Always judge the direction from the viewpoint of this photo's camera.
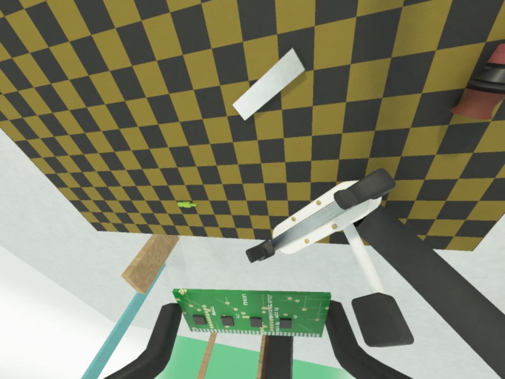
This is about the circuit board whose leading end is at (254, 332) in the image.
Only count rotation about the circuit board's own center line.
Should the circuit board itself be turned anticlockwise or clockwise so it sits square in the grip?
anticlockwise
